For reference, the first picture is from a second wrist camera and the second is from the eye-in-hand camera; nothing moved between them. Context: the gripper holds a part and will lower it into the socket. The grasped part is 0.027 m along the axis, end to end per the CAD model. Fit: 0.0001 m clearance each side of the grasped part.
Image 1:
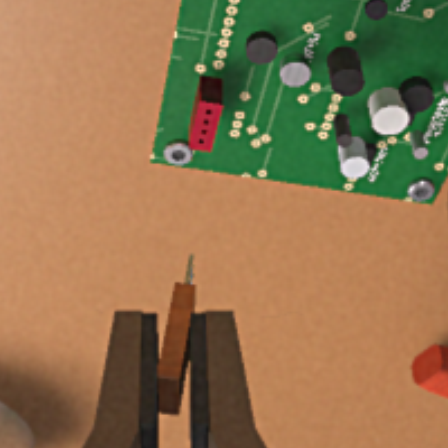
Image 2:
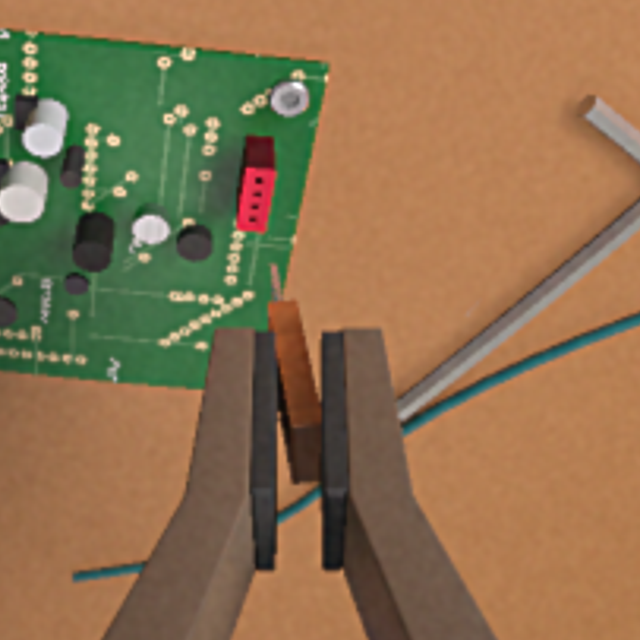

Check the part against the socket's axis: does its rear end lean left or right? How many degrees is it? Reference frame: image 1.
left, 6 deg

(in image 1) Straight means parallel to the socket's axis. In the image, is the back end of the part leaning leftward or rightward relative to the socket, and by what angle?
Leftward, 6°

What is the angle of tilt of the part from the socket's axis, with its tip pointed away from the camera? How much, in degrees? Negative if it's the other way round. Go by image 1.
2
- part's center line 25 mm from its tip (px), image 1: [169, 387]
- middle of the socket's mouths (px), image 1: [205, 127]
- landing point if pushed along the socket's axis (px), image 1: [195, 160]
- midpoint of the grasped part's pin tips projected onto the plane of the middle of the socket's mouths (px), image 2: [266, 153]
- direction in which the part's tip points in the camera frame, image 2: [-0.14, -0.60, 0.79]

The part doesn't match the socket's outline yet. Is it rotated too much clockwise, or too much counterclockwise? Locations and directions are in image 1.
It's rotated too much counterclockwise.

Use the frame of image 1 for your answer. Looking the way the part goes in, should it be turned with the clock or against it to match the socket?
With it
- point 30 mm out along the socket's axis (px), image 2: [261, 342]
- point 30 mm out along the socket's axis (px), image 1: [202, 241]
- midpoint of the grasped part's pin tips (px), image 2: [273, 287]
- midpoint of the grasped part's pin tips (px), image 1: [191, 270]
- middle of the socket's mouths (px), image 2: [256, 201]

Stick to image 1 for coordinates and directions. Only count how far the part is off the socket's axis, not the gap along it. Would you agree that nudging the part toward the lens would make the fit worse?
No

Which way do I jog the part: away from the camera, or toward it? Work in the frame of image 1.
toward
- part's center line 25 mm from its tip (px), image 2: [305, 442]
